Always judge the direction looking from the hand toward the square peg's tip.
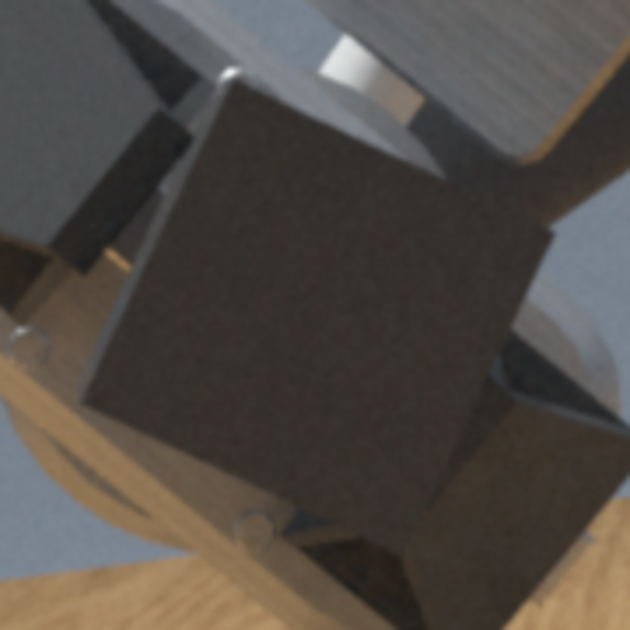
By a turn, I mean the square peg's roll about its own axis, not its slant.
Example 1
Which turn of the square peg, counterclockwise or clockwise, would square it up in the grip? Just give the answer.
counterclockwise
